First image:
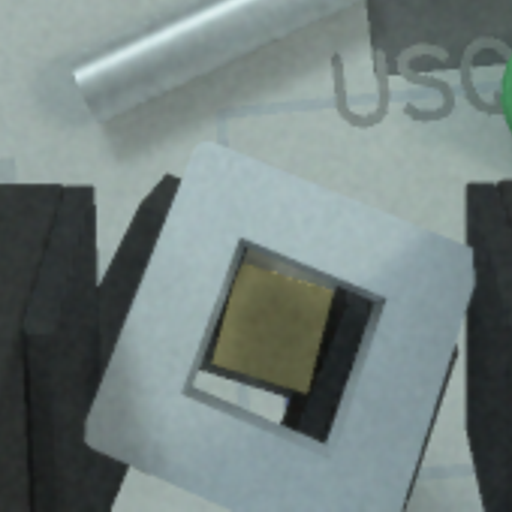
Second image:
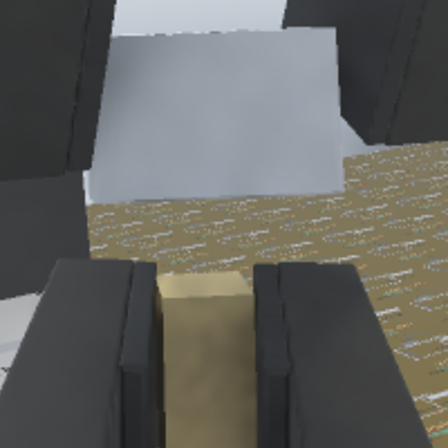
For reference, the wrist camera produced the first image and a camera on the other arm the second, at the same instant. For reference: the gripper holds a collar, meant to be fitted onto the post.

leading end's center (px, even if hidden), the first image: [284, 343]
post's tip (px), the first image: [272, 327]
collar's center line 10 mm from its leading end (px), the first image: [284, 344]
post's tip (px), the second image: [202, 284]
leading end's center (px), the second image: [211, 181]
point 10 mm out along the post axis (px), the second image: [199, 189]
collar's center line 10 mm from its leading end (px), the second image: [207, 86]
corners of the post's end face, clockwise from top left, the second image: [154, 275], [238, 271], [253, 294], [162, 298]
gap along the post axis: 11 mm
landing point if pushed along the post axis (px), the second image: [214, 285]
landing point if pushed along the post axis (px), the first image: [283, 337]

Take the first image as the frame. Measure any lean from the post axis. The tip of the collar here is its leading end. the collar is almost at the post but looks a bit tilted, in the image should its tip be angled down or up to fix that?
its tip should be angled up.

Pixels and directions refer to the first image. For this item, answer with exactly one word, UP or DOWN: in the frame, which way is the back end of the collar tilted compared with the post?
UP

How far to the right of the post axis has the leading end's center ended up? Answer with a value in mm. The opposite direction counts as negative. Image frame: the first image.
1

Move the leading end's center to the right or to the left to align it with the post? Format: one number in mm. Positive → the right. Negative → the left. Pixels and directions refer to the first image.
-1

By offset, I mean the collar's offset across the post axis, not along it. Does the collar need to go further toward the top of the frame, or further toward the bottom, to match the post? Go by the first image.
Further toward the top

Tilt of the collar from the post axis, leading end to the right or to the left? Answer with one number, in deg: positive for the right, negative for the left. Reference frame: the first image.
0

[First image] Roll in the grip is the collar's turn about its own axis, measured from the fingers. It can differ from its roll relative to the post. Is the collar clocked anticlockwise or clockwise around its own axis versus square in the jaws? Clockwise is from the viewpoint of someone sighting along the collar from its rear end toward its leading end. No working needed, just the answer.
clockwise

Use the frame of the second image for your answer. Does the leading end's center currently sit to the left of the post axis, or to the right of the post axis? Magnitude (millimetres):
1 mm right
